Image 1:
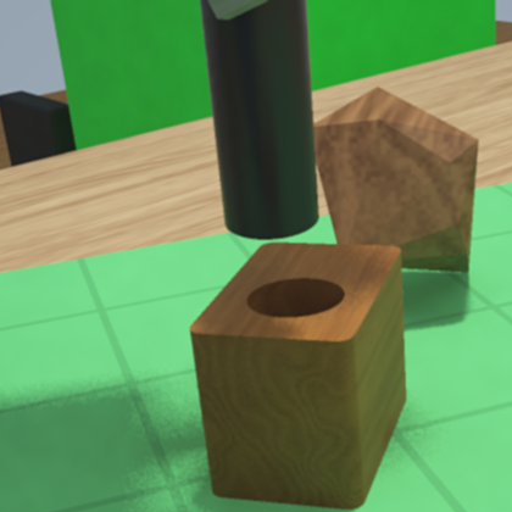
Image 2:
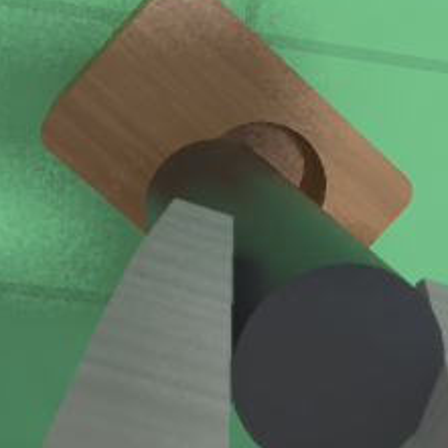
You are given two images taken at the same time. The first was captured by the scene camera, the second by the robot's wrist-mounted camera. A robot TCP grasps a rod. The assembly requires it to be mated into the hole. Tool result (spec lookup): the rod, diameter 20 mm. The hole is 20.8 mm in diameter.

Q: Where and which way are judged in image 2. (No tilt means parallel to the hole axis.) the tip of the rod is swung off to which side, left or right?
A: left
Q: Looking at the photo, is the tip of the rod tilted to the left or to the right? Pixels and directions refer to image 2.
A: To the left.
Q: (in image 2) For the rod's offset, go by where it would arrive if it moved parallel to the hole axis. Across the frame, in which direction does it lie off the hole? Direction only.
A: left
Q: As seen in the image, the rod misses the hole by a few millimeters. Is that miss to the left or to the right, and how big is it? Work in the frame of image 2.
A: To the left, 8.5 mm
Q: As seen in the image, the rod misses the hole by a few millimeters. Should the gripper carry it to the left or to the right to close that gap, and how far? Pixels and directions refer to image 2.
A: To the right, 8.5 mm
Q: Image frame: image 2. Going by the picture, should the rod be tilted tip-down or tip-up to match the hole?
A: tip-down
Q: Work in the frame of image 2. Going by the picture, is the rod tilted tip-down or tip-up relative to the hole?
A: tip-up
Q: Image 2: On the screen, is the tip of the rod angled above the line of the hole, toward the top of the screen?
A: Yes
